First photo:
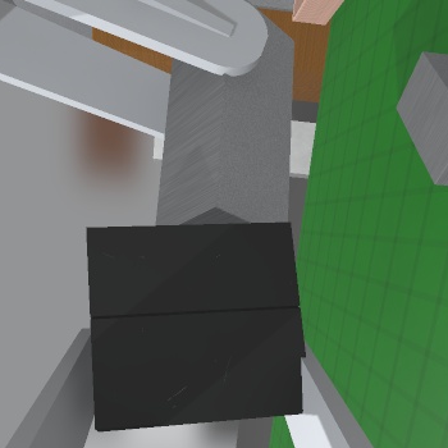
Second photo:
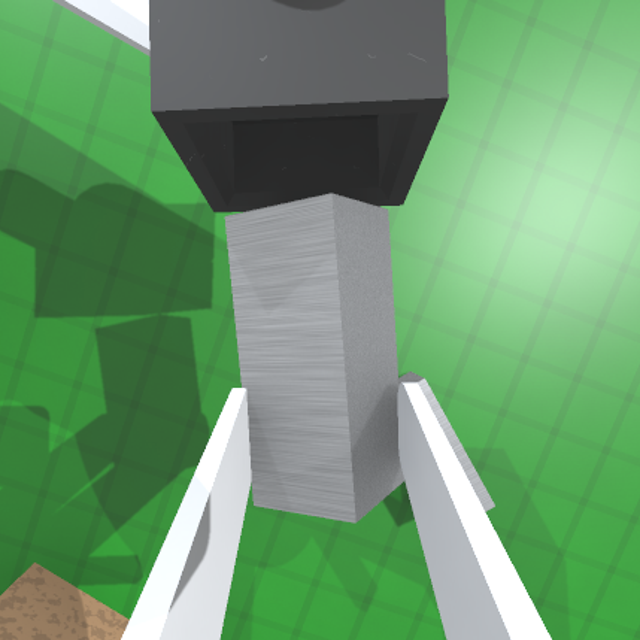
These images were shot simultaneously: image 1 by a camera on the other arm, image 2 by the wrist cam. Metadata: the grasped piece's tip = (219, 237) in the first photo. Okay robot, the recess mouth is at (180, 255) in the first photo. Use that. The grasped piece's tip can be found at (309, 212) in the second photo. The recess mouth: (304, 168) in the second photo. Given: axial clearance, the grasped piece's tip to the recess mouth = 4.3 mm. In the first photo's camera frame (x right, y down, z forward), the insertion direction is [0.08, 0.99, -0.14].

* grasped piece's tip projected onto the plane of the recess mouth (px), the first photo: (220, 254)
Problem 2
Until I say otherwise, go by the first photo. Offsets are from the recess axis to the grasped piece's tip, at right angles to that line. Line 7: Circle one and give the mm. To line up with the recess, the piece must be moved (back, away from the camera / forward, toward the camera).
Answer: Forward, toward the camera, 2.2 mm
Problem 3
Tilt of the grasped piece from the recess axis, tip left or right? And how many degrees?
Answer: left, 9 degrees
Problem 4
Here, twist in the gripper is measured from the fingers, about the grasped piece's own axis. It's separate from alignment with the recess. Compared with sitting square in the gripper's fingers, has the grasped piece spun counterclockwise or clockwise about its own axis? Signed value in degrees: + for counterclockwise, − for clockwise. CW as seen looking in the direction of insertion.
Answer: 31
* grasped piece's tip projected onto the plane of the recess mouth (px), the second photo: (308, 190)
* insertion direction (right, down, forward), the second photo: [-0.03, -1.00, 0.03]
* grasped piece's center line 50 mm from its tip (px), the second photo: (329, 460)
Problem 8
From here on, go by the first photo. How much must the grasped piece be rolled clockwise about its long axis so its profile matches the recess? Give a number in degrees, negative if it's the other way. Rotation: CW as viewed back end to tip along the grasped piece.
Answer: 31
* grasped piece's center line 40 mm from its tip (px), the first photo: (229, 96)
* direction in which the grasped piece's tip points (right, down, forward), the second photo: [-0.08, -0.99, -0.13]
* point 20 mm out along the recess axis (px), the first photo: (174, 177)
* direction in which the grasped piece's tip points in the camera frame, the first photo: [-0.08, 0.97, -0.21]
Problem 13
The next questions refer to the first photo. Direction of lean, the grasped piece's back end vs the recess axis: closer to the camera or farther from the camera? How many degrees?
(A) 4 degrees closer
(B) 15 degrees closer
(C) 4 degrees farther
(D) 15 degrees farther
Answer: C
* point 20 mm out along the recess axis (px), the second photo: (307, 281)
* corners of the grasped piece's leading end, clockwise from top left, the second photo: (224, 215), (331, 192), (388, 208), (292, 226)
